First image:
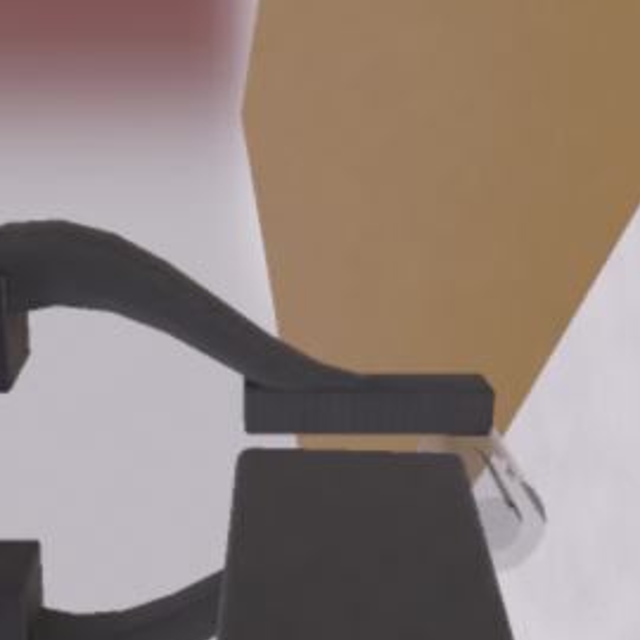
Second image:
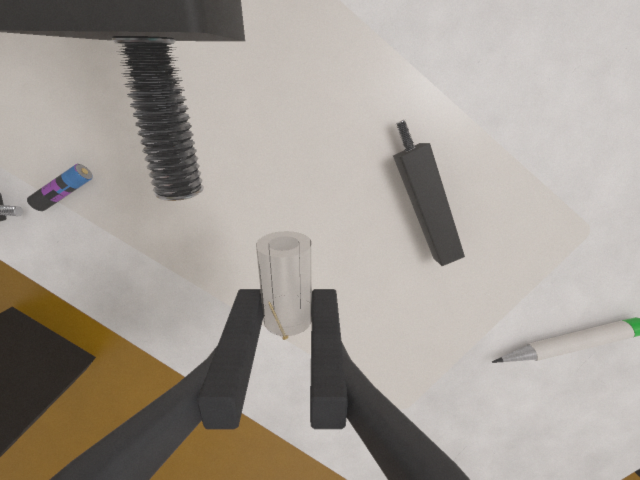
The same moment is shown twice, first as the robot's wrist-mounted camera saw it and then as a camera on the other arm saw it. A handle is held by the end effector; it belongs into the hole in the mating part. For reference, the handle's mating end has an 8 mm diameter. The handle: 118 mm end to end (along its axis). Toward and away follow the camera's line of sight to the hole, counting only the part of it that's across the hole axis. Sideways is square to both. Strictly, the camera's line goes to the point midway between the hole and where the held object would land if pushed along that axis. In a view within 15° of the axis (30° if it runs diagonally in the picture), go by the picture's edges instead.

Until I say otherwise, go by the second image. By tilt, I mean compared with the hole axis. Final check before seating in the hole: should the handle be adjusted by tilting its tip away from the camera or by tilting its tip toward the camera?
It should be adjusted by tilting its tip 3.2° toward the camera.

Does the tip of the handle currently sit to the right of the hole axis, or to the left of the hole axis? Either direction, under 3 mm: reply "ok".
left

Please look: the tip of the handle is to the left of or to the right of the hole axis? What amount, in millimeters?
left, 19.9 mm

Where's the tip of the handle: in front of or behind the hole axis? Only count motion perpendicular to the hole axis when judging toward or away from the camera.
in front

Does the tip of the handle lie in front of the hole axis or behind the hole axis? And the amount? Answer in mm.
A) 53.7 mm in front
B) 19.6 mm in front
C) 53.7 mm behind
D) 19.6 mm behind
B

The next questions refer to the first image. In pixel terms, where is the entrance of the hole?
(492, 524)

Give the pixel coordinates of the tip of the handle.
(341, 481)

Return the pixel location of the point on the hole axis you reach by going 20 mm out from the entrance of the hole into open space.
(522, 583)

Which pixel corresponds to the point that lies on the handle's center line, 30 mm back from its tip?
(348, 588)

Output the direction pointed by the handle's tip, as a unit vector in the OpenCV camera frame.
[0.05, -0.40, 0.92]

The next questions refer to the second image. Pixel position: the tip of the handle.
(179, 192)

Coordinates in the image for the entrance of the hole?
(283, 243)

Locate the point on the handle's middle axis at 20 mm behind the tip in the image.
(148, 55)

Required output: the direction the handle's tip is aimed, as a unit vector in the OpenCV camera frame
[-0.01, 0.86, 0.51]

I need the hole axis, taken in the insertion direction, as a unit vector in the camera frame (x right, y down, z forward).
[0.00, 0.89, 0.47]

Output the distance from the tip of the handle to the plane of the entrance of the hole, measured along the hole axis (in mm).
22.5 mm

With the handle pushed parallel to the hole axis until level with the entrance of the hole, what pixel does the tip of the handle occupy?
(202, 298)

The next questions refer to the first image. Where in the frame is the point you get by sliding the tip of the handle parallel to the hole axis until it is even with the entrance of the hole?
(328, 425)

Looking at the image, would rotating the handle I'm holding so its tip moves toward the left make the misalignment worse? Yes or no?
No
